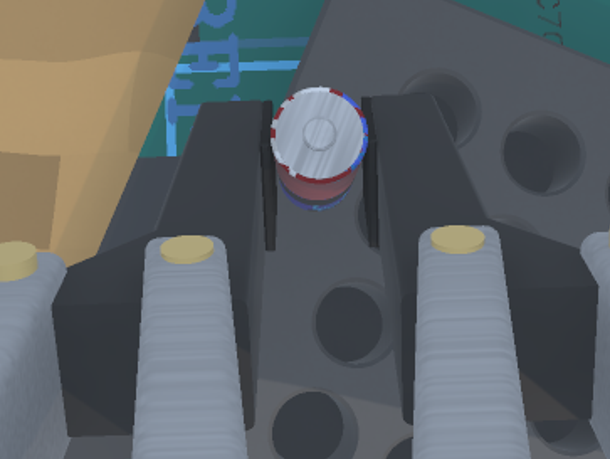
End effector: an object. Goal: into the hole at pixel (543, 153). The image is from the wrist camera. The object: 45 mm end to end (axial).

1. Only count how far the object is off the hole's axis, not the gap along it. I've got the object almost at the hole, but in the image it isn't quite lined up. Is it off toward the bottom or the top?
bottom
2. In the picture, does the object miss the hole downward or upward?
It misses downward in the picture.
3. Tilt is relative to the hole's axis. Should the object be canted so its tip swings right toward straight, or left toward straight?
Left
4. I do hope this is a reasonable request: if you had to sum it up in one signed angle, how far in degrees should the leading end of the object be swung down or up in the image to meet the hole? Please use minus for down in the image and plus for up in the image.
-2°
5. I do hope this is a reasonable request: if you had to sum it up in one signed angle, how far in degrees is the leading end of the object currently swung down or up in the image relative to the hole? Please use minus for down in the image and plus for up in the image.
+2°
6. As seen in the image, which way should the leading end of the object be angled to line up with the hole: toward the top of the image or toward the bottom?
bottom
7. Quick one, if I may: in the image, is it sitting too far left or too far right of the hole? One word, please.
left
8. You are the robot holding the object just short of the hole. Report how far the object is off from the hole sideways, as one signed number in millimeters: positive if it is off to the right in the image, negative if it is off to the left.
-35.2 mm
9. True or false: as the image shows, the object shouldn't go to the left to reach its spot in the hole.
True
